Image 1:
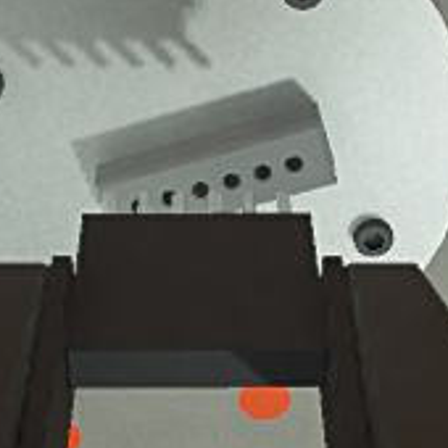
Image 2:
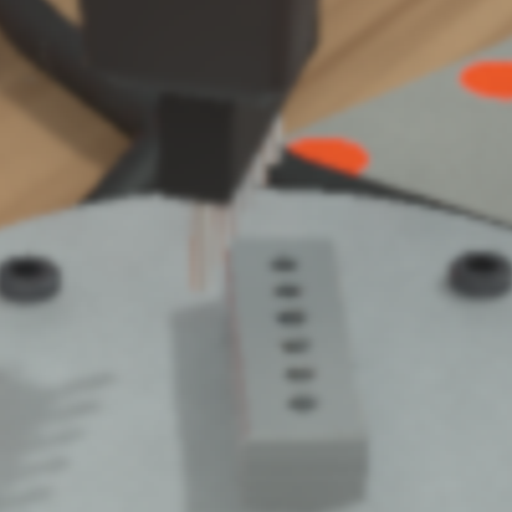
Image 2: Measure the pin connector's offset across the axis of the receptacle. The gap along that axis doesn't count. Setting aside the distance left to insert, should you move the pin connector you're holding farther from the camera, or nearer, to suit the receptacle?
Farther

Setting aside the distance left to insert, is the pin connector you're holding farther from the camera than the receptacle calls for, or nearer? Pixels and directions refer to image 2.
Nearer

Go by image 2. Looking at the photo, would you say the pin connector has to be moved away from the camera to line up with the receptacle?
Yes

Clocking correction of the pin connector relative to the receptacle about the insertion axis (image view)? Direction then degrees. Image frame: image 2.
CCW 18 deg

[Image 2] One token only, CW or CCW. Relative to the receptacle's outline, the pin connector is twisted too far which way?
CW

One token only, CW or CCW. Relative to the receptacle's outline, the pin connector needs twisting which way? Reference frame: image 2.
CCW

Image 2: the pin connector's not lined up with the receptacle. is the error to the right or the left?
to the left

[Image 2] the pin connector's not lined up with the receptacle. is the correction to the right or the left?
to the right

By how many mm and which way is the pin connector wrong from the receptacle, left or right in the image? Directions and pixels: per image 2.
3.9 mm left
